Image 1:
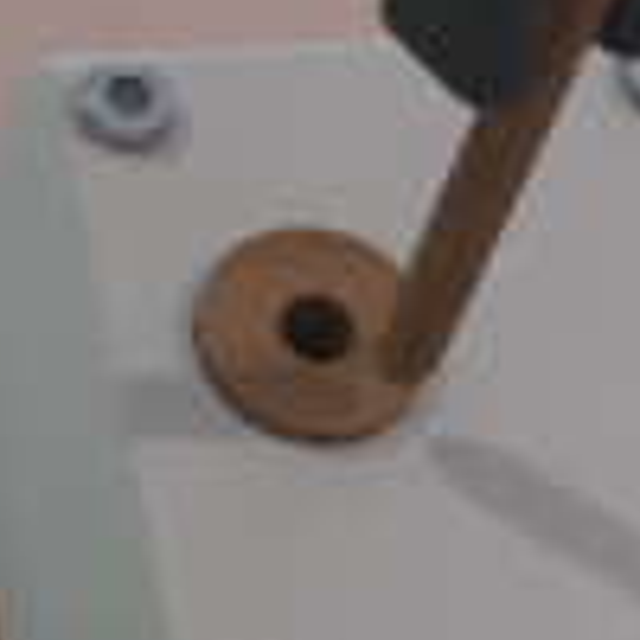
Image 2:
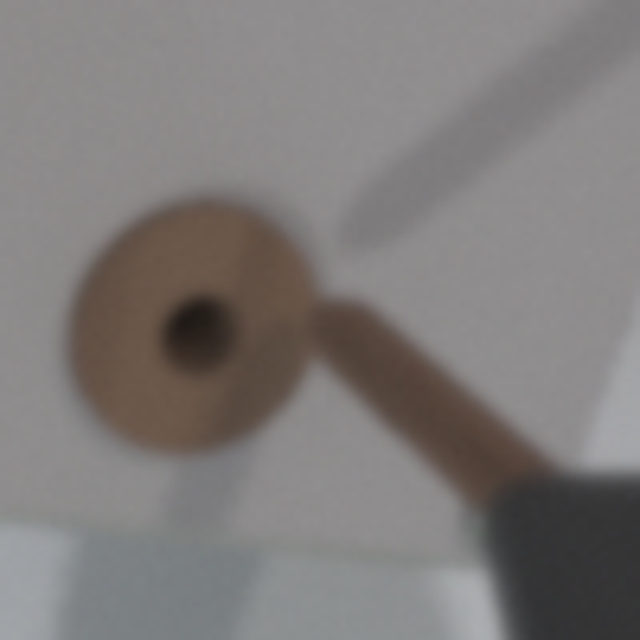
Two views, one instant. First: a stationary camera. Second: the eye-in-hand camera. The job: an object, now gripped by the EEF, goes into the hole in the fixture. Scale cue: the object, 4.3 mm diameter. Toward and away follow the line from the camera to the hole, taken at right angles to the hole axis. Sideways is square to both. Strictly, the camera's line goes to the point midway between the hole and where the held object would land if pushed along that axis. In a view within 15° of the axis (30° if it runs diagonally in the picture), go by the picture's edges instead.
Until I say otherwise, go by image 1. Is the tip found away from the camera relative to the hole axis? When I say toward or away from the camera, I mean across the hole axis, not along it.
no
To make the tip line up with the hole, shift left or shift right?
left
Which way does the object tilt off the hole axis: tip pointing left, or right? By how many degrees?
0°
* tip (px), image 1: (400, 368)
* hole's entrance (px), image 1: (317, 328)
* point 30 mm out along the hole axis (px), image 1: (429, 65)
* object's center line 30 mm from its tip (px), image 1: (520, 104)
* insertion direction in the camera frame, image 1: [-0.31, 0.54, 0.78]
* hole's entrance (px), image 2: (200, 335)
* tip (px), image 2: (328, 319)
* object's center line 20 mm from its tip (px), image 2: (489, 465)
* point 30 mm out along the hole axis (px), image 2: (426, 572)
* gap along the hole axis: 3.9 mm
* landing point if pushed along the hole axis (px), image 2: (301, 294)
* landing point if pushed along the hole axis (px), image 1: (385, 400)
